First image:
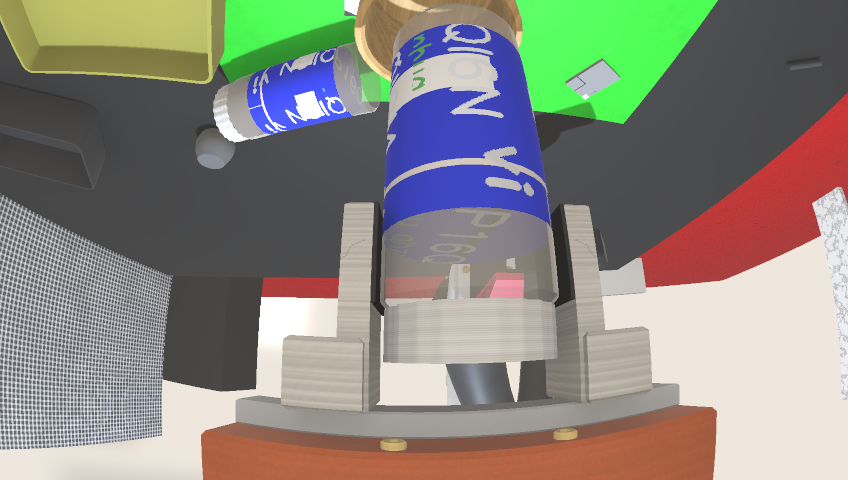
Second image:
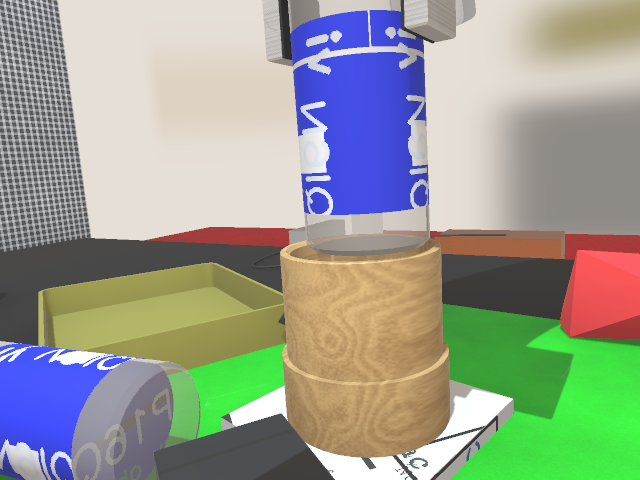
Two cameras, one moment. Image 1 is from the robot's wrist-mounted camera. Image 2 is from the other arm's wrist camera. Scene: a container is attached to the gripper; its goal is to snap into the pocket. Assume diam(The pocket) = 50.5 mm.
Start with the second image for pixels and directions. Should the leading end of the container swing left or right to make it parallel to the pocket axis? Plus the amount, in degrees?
0.6° left
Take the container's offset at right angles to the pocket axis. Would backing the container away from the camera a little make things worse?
No
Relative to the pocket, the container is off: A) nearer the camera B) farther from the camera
A
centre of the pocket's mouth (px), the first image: [439, 37]
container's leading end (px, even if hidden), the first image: [455, 48]
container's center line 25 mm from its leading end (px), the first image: [459, 101]
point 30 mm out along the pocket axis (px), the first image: [442, 101]
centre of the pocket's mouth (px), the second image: [359, 245]
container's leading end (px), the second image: [367, 244]
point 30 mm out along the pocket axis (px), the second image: [354, 162]
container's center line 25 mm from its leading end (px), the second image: [363, 172]
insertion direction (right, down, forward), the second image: [0.06, 0.99, 0.16]
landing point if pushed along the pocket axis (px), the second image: [368, 248]
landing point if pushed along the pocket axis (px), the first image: [455, 46]
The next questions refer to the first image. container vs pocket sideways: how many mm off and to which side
5.3 mm, right
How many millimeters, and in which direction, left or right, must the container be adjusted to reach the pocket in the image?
5.3 mm, left
